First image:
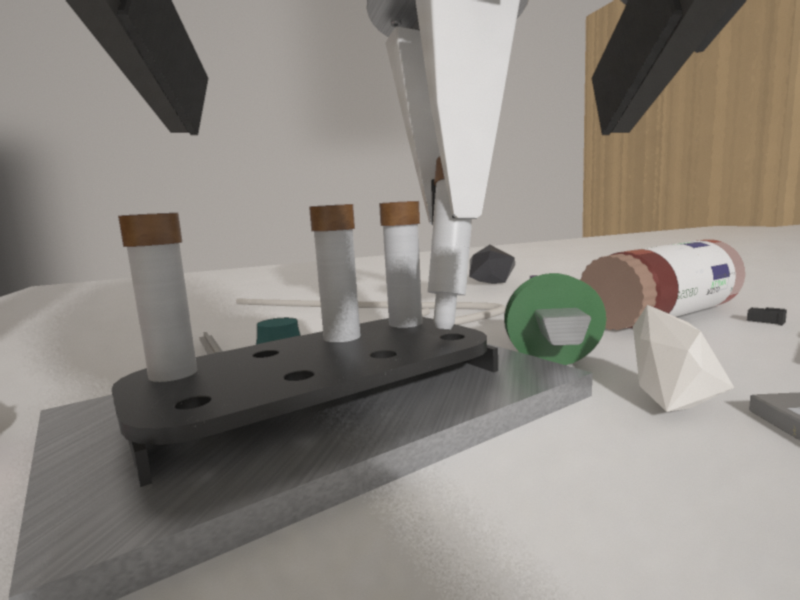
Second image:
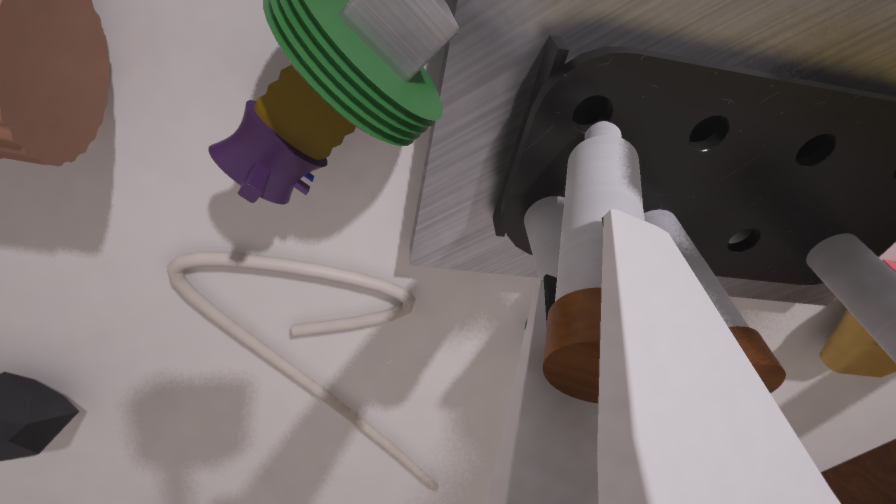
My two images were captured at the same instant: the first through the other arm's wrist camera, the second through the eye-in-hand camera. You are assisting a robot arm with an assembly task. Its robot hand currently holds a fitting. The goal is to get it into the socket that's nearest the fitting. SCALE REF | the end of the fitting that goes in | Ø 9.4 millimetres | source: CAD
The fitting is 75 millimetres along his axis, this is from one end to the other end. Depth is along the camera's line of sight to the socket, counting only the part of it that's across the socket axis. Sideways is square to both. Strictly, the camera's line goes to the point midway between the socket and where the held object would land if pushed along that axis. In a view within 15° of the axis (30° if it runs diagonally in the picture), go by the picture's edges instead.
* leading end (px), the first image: [443, 328]
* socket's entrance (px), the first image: [452, 336]
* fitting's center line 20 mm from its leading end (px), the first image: [447, 283]
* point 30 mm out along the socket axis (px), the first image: [449, 268]
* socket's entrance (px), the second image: [592, 115]
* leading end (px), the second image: [602, 131]
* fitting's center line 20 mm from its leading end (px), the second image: [602, 175]
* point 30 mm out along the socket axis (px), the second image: [630, 176]
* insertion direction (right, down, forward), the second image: [-0.05, -0.67, 0.74]
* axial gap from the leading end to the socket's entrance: 3.7 mm
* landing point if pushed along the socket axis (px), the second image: [598, 125]
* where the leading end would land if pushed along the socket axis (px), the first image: [443, 336]
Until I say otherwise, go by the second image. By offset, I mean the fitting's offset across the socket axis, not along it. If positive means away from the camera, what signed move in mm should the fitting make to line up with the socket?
-3.7 mm
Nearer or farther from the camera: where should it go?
nearer
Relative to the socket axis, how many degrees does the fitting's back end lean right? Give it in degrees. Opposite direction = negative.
-15.1
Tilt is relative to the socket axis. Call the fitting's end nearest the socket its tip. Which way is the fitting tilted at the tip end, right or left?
Right
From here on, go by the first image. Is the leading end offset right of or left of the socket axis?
left
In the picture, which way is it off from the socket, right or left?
left
